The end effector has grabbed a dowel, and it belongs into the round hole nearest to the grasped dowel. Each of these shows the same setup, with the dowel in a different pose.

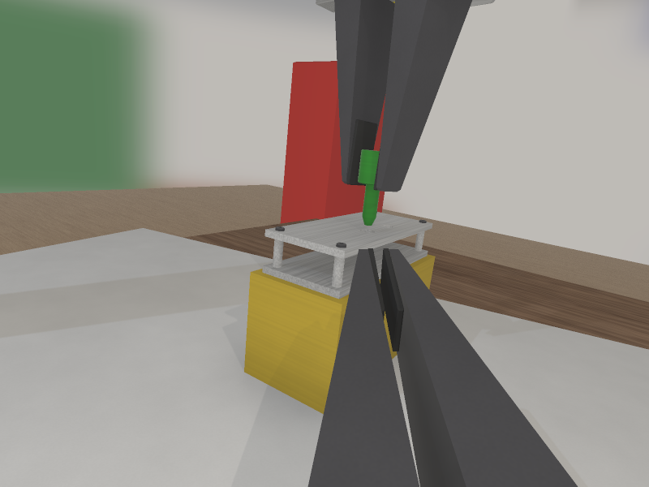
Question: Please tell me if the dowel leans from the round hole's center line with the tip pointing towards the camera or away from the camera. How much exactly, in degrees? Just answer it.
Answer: 0.0 degrees

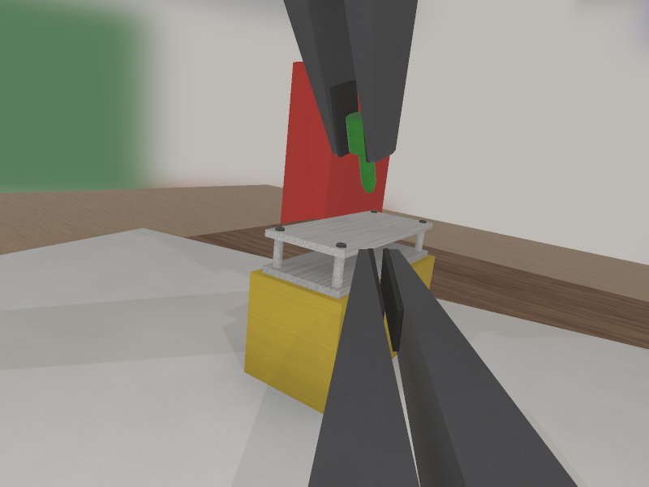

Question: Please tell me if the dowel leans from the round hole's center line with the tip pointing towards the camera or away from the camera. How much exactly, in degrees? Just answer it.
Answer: Away, 17.4 degrees

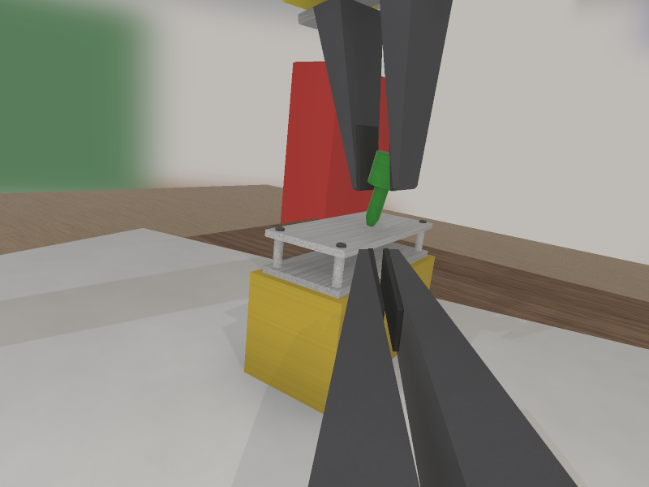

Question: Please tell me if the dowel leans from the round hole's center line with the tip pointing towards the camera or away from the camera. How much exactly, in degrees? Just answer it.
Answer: Away, 4.2 degrees

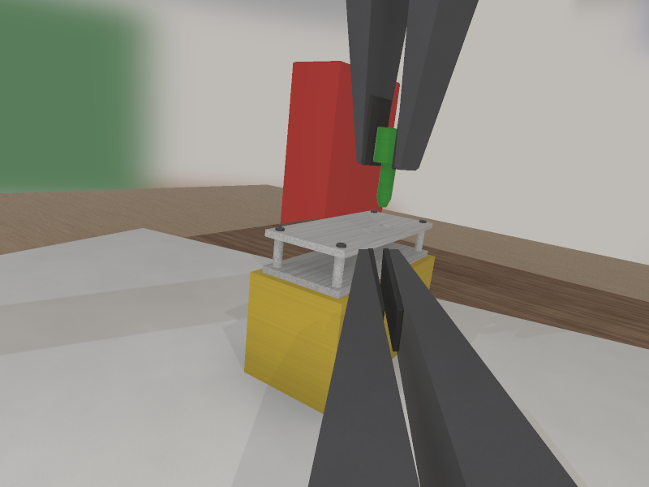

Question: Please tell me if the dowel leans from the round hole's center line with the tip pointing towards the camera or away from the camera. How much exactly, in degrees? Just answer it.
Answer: Away, 1.4 degrees

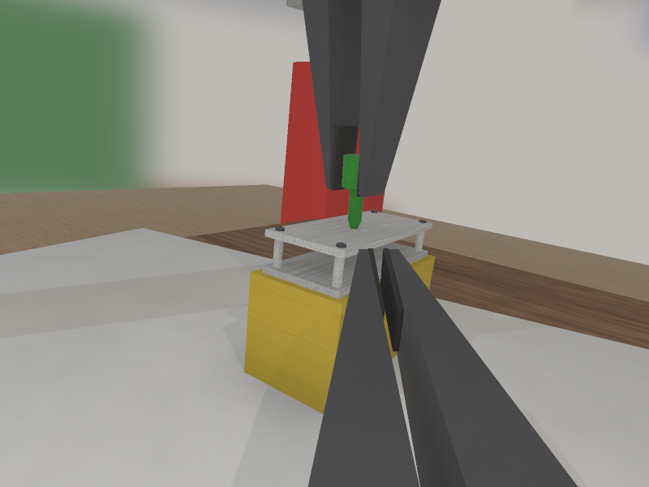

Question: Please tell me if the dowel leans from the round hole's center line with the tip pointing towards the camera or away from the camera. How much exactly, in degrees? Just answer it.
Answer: Away, 3.3 degrees

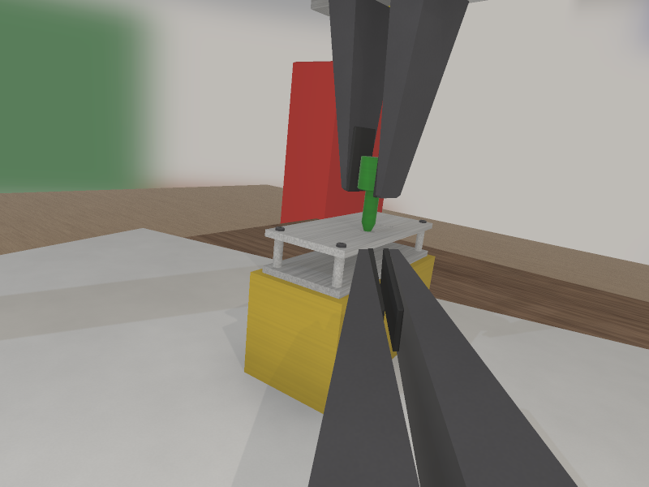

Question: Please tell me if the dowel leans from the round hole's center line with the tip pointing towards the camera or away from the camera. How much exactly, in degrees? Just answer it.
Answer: 0.0 degrees

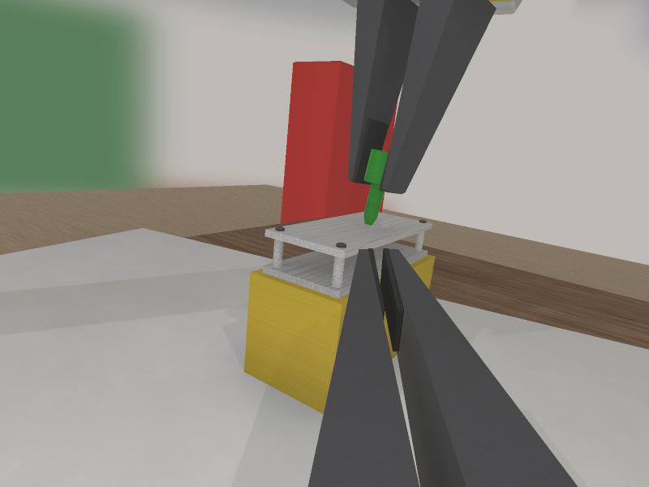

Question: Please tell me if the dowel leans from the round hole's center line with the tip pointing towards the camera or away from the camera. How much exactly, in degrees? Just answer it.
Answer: Towards, 1.2 degrees

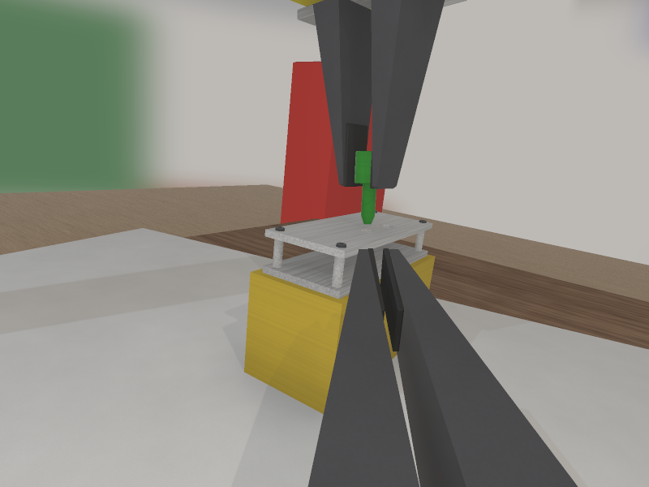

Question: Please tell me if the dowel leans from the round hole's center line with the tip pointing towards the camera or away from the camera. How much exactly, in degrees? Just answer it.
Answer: Towards, 3.0 degrees
